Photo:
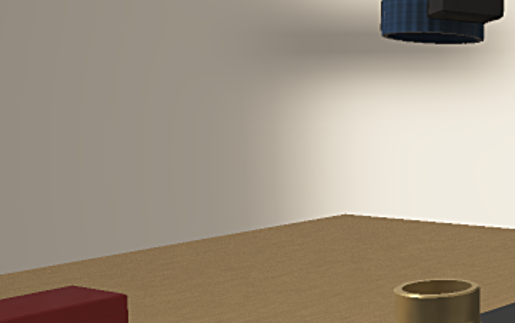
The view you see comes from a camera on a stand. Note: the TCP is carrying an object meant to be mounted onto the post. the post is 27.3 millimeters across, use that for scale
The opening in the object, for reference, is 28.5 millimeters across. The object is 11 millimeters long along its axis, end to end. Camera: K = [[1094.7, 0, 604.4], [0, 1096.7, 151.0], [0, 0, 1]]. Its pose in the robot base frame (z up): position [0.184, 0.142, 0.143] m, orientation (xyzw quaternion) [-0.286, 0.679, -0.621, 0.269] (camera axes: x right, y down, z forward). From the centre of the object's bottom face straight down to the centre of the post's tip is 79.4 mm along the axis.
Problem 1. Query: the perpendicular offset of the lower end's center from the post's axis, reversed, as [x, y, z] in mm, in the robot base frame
[-1.2, 1.6, 0.0]
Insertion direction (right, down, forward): [0.01, 1.00, 0.08]
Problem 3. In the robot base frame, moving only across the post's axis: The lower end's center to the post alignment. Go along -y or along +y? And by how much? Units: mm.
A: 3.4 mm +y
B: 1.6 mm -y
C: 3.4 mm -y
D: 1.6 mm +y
D
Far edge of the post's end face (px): (436, 278)
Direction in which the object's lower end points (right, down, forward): [-0.03, 1.00, -0.02]
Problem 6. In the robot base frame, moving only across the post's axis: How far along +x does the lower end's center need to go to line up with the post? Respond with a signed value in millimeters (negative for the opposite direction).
-1.2
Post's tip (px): (436, 286)
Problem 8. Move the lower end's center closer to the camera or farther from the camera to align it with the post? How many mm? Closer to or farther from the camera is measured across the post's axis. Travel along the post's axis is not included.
Can't tell exactly from this view: somewhere between 10.0 mm closer and 0.0 mm. A closer look or another angle would help.
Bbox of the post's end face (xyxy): [395, 278, 477, 295]
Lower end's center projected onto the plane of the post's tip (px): (438, 285)
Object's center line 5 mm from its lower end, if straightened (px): (432, 22)
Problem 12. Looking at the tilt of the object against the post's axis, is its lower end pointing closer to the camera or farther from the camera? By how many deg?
6 degrees closer
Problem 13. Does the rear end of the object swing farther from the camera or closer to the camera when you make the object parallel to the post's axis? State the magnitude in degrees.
6 degrees closer
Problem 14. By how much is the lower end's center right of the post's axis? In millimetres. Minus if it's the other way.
0.6
